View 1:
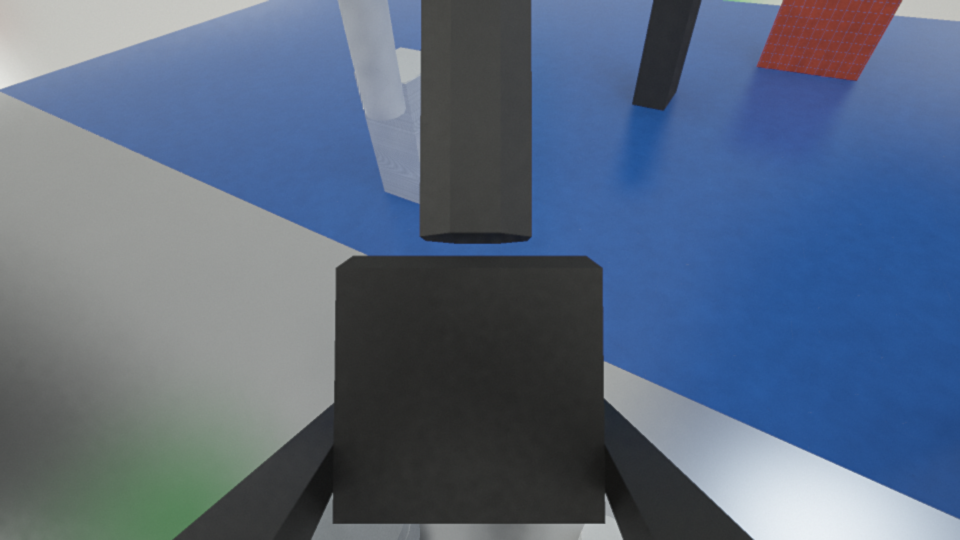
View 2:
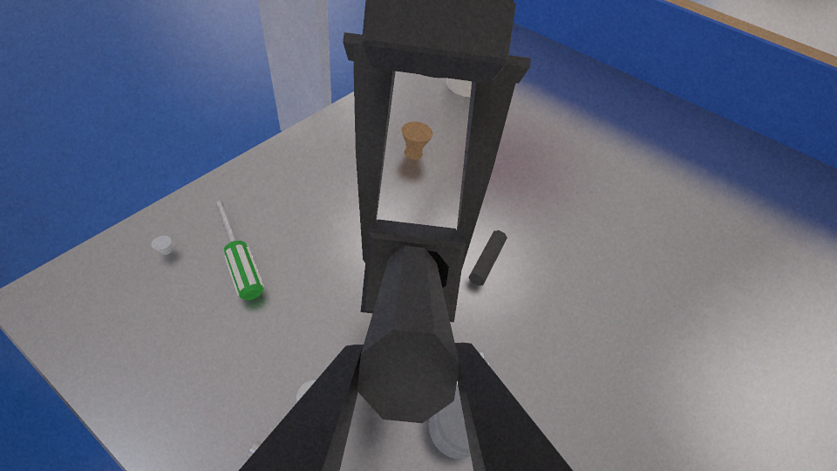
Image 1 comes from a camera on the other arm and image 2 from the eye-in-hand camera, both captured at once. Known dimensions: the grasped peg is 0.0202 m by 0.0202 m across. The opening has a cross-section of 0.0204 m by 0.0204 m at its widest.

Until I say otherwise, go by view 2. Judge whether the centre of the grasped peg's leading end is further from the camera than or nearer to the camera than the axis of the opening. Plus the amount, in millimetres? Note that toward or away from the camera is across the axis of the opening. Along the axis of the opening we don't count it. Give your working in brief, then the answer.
View 2: tip at (411, 270), opening at (424, 273)
View 1: tip at (476, 239), opening at (446, 260)
Let g be the gap along the axis, d the offset away from view 2's camera, and s the offset to the right in view 2
s ≈ -5.3 mm
In view 2 it looks -2.0 mm out along the axis: 0.28 g + 0.96 d + 0.06 s = -2.0
In view 1 it looks 4.0 mm out along the axis: 1.0 g - 0.06 d = 4.0
Solving: g = 3.8 mm, d = -2.9 mm
Final answer: 2.9 mm nearer

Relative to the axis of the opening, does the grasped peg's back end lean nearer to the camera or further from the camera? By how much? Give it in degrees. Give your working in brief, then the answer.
If it were straight, the grasped peg would be seen about 16° from end-on
It's seen about 16° from end-on
Its back end leans 16 - 16 = 0°
Final answer: 0°

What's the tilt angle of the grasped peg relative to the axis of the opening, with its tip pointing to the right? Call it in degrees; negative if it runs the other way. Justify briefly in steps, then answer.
Tip at (411, 270)
50 mm back along its center line: (410, 317)
If it were straight, that would be at (410, 317)
The difference has a component of 0.4 px to the left
At about 3.47 px/mm, that's 0.4 / 3.47 = 0.1 mm
Its back end leans asin(0.1 / 50) = 0° that way
Final answer: 0

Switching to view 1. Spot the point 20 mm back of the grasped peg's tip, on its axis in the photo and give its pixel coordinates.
(476, 134)

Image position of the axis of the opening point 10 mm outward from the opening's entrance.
(447, 208)

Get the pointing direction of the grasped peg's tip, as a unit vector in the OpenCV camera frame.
[0.00, 1.00, -0.03]

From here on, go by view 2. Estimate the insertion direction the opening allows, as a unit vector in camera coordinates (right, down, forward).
[-0.02, -0.18, 0.98]

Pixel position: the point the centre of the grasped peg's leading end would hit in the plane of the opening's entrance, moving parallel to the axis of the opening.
(411, 267)

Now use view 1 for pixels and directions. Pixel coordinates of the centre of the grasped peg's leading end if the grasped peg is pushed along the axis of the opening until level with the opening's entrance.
(476, 259)

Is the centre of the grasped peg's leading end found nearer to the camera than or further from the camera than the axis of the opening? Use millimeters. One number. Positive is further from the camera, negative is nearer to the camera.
-2.3

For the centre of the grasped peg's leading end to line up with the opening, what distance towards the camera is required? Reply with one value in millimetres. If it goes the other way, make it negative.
-2.3
